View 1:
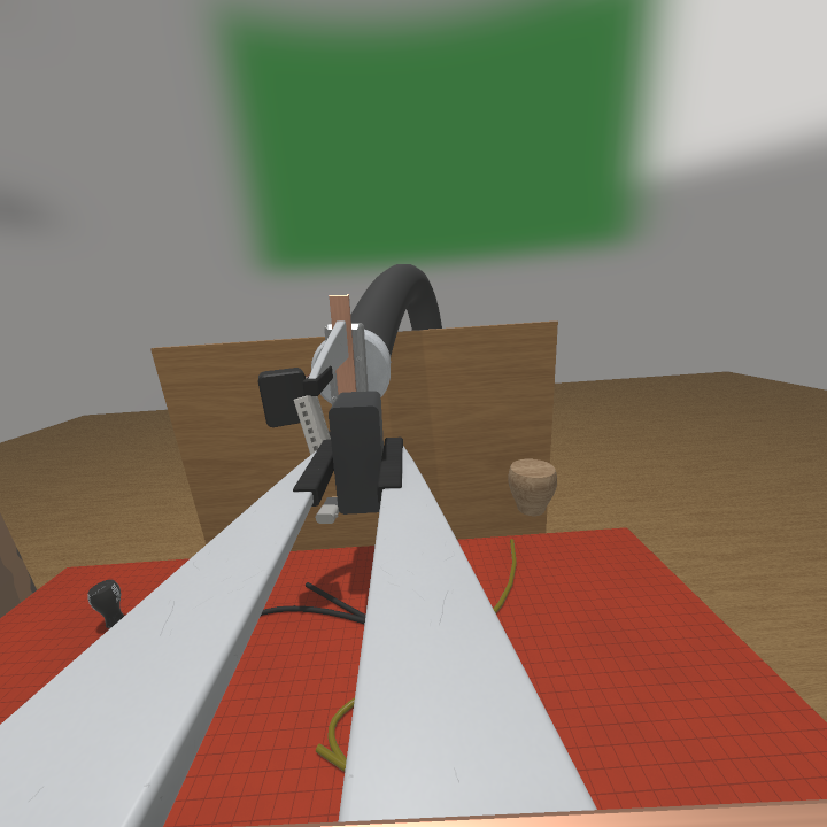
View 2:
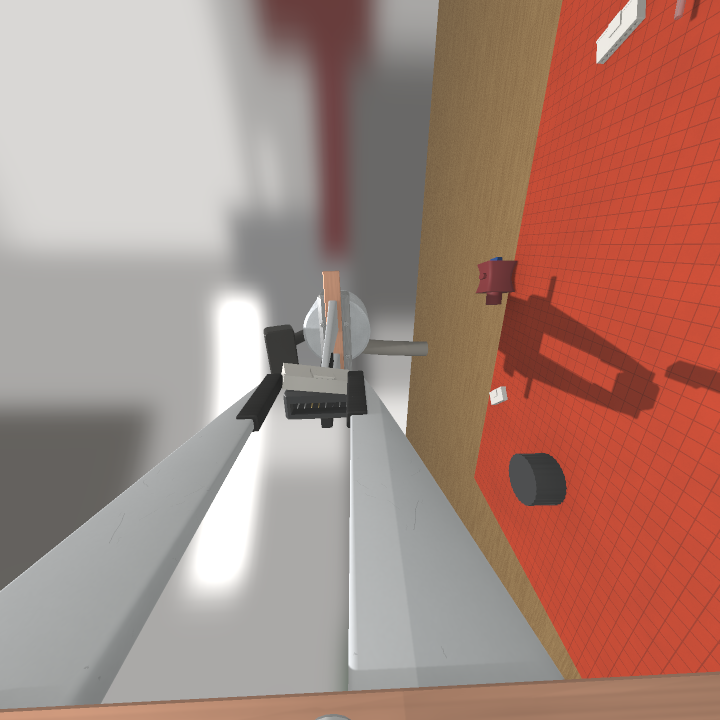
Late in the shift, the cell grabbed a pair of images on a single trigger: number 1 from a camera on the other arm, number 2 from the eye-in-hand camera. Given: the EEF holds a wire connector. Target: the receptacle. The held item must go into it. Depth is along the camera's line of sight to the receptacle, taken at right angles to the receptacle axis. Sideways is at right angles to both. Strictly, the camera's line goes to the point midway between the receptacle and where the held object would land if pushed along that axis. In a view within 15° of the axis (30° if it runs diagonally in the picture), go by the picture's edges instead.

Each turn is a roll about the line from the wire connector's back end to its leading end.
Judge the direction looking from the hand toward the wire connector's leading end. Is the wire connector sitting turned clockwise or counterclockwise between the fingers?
clockwise

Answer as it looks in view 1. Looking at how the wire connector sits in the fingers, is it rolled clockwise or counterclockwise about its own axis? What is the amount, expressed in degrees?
counterclockwise, 15°

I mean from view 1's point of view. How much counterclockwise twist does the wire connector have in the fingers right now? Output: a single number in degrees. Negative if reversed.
15
